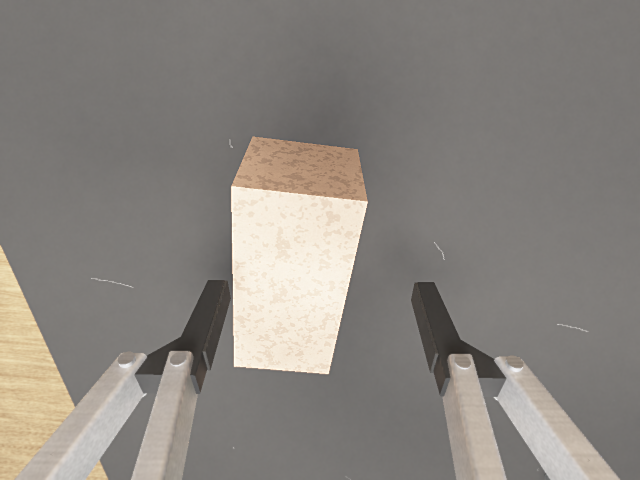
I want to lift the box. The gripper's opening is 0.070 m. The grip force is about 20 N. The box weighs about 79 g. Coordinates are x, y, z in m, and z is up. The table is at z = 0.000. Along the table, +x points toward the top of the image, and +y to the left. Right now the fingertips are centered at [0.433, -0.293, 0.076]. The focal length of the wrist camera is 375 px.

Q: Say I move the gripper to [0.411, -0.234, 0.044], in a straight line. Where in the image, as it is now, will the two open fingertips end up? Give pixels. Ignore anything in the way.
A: [127, 276] and [271, 278]

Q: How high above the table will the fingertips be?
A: 0.044 m

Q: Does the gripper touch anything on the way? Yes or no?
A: Yes

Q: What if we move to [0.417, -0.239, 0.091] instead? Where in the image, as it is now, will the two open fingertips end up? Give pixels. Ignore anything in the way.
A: [83, 349] and [269, 351]

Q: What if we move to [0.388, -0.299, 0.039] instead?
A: [266, 304] and [398, 305]

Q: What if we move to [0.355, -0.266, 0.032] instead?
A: [216, 334] and [333, 335]

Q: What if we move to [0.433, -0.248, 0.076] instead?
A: [111, 288] and [294, 289]
